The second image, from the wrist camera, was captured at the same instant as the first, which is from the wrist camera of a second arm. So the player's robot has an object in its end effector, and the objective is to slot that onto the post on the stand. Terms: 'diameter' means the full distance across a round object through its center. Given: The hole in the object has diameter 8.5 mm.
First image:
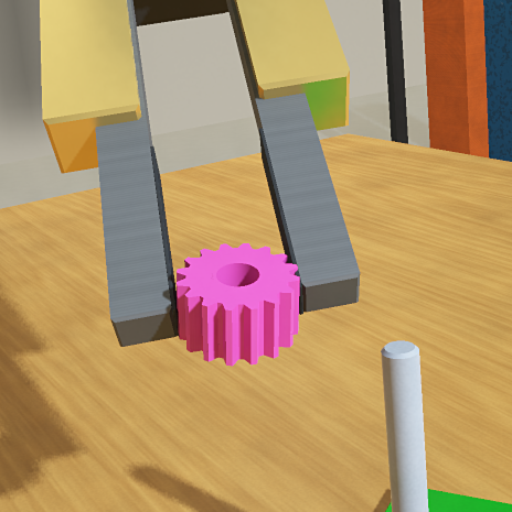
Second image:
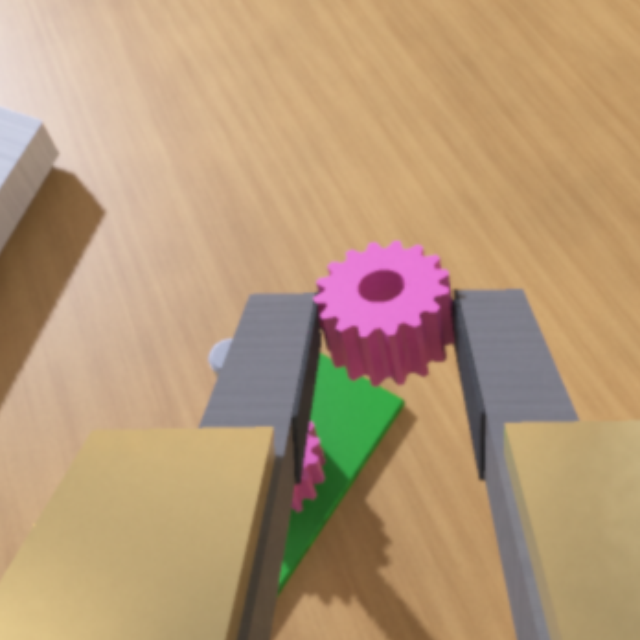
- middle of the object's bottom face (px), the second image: (391, 335)

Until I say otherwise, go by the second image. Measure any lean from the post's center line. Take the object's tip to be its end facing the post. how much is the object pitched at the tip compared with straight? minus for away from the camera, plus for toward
+14°

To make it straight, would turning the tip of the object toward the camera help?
No
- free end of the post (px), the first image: (399, 347)

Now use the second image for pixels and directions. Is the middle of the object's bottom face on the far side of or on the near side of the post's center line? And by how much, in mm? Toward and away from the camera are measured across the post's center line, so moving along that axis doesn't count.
near side, 10.9 mm

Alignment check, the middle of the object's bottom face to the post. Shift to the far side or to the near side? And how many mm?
far side, 10.9 mm
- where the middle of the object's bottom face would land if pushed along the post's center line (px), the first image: (242, 365)
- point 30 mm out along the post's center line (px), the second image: (191, 268)
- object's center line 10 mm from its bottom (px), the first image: (238, 286)
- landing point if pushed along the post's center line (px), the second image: (393, 356)
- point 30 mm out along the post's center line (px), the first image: (390, 207)
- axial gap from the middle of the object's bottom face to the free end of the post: 8.2 mm
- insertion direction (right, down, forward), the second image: [0.07, 0.62, 0.78]

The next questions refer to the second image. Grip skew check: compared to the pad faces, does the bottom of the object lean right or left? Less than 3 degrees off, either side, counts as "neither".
right

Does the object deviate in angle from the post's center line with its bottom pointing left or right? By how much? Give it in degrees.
0 degrees

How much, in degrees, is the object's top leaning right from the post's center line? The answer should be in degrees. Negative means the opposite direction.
0
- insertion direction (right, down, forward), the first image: [0.09, 0.97, 0.23]
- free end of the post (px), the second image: (227, 354)
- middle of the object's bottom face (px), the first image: (238, 327)

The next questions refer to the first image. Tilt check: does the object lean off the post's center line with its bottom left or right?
left

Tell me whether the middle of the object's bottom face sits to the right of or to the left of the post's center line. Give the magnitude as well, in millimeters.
left, 32.3 mm

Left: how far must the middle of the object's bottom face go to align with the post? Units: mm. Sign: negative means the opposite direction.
-32.3
